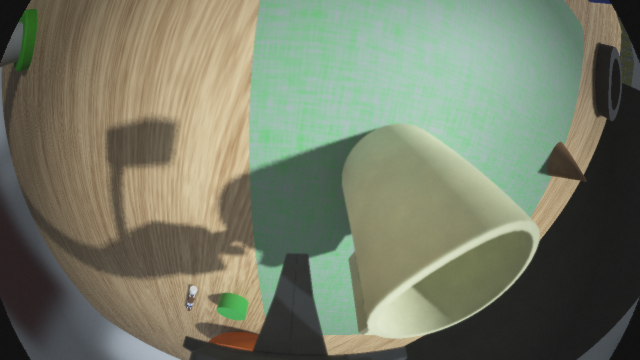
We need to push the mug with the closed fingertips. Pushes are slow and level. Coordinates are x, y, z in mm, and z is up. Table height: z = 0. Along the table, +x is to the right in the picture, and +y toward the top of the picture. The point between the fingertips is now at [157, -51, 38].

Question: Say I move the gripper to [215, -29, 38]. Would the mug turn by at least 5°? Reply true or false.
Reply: false
